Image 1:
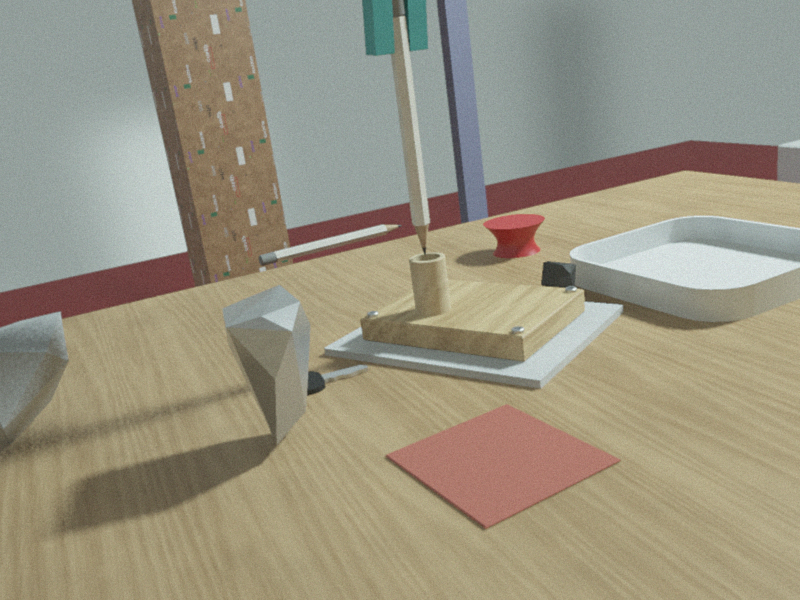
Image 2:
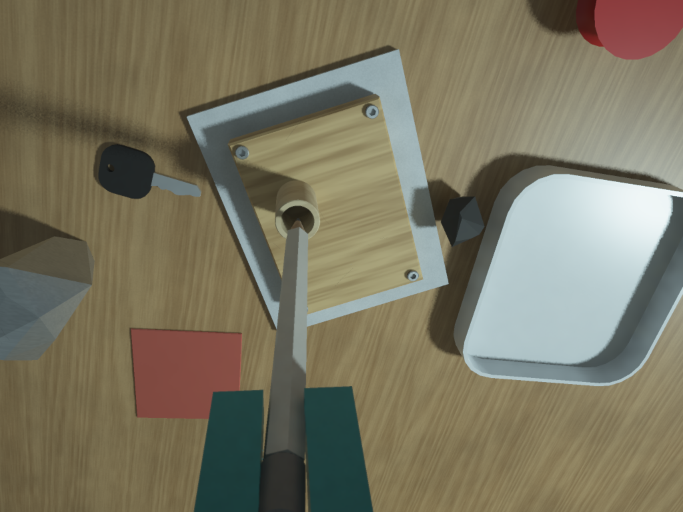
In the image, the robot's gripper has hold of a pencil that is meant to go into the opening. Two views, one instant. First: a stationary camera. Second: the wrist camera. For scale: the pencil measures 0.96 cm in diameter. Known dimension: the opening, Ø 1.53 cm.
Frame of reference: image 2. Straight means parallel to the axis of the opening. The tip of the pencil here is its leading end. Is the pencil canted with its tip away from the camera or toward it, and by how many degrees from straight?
Tip toward the camera, 3.6°
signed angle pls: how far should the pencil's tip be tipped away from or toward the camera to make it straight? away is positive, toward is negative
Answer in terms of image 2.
+3.6°
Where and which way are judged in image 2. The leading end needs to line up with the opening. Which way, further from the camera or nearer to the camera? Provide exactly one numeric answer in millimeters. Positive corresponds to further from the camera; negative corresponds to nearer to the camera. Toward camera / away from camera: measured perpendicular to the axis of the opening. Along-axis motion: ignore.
1.7
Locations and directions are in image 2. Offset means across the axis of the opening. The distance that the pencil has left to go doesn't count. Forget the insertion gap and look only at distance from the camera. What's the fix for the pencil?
Move it away from the camera.
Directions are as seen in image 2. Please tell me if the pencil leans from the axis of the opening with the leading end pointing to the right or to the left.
Right
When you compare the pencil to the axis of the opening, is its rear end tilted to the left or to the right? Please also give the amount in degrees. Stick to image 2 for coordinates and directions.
Left, 2.7 degrees
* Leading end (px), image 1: [424, 254]
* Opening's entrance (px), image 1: [426, 257]
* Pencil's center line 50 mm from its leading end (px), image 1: [414, 166]
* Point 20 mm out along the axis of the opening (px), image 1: [422, 222]
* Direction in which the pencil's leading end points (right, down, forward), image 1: [0.13, 0.92, 0.38]
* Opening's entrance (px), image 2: [297, 221]
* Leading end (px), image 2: [298, 219]
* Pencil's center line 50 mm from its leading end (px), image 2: [294, 277]
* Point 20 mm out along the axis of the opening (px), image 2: [298, 238]
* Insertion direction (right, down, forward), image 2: [-0.10, -0.42, 0.90]
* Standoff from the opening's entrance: 1.4 mm
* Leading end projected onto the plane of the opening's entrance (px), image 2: [298, 218]
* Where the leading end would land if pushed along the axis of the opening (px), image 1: [425, 256]
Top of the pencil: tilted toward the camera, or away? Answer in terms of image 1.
Toward
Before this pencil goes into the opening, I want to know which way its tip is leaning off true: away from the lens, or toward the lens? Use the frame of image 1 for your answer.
Away from the lens
